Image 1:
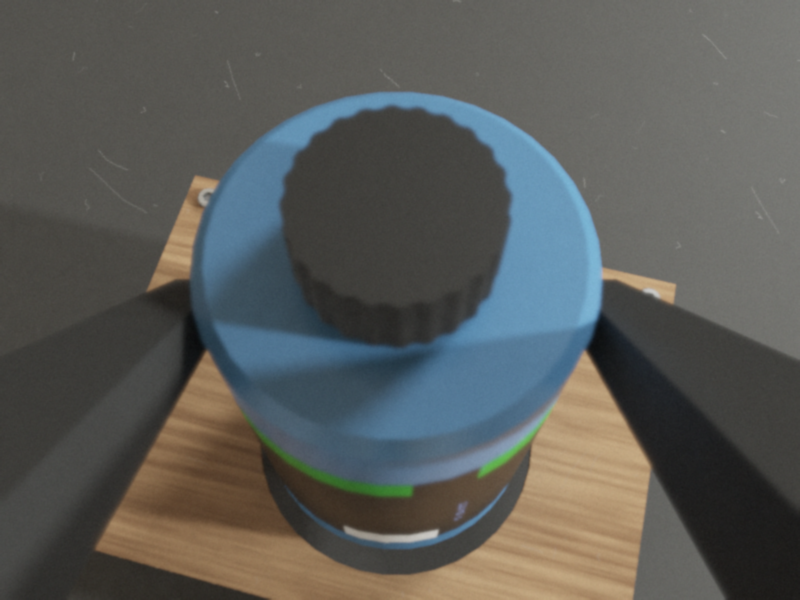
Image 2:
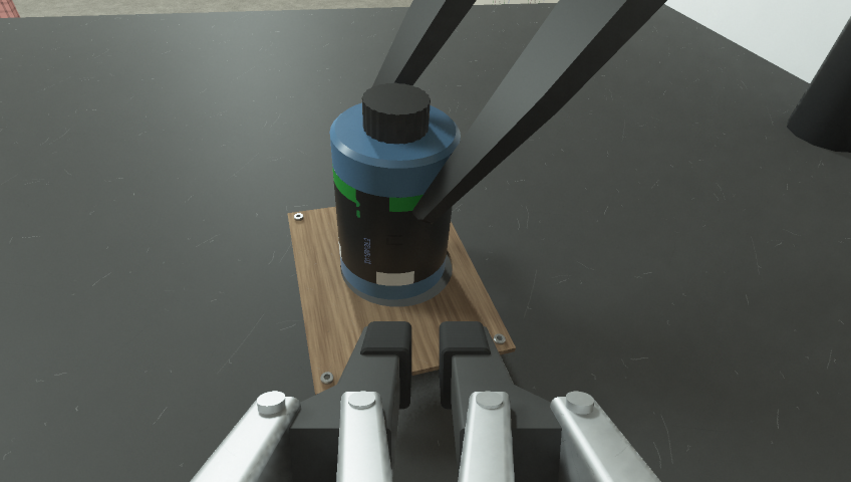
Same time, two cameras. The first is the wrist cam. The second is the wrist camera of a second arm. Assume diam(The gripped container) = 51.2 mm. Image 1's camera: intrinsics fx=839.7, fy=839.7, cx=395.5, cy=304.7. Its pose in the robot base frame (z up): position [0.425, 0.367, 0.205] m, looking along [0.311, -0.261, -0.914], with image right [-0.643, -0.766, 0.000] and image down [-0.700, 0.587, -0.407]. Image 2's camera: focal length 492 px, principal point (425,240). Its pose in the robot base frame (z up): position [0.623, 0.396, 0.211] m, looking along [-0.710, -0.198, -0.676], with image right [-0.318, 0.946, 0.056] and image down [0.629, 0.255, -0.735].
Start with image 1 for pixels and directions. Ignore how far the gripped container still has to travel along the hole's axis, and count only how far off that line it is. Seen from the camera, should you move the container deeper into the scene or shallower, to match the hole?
Shallower

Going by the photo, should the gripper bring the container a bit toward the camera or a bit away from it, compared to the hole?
A bit toward the camera, 2.1 mm.

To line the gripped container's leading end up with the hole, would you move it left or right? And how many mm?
0.0 mm

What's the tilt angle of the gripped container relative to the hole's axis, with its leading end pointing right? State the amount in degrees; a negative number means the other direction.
0

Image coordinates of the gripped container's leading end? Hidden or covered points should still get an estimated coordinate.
(396,421)

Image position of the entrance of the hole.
(395,433)

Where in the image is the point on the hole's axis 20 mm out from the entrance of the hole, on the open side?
(395,404)

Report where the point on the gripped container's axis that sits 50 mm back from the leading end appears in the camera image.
(395,329)

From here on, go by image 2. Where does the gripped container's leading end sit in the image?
(393,262)

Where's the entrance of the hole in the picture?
(396,263)

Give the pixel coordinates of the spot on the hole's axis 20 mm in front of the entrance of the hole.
(397,233)

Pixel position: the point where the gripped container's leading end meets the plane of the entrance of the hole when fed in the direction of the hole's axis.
(393,264)

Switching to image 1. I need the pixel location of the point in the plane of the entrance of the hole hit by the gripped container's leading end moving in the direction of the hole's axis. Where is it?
(396,423)

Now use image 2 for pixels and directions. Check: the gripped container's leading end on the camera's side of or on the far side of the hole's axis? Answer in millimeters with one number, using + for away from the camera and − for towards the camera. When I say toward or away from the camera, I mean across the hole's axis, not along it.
-1.0
